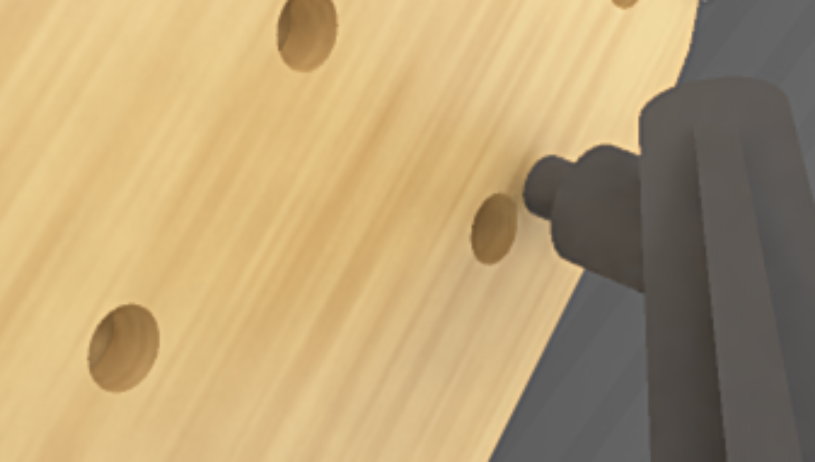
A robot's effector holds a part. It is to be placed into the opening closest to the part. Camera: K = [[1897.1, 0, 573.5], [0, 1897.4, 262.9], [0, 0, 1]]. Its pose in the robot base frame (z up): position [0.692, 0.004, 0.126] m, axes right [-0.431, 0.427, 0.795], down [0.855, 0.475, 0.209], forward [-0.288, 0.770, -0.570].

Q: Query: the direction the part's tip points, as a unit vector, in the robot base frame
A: [-0.11, -0.06, -0.99]
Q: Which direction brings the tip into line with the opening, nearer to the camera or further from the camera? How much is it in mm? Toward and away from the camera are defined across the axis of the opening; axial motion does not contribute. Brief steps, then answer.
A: Tip at [542, 184], opening at [494, 229]
Gap along the axis ≈ 0.4 mm
Pushed straight in, it lands at [538, 183]
Its miss has a component of 31.4 px further from the camera
Scale that way ≈ 7.56 px/mm
Offset = 31.4 / 7.56 = 4.2 mm
Final answer: nearer, 4.2 mm
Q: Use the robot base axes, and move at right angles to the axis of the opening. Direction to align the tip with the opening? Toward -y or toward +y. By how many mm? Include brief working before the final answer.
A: Move toward the bottom of the picture ≈ 4.4 mm, along [0.93, 0.38, 0.00]
Move further from the camera ≈ -4.2 mm, along [-0.38, 0.93, 0.00]
y: 4.4 × 0.38 + -4.2 × 0.93 = -2.2 mm
Final answer: -y, 2.2 mm
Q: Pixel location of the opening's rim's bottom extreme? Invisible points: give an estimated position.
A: [485, 265]
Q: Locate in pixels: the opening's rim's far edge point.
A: [516, 234]
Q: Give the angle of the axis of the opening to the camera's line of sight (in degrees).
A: 53°
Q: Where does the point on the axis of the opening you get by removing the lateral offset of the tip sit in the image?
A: [499, 230]
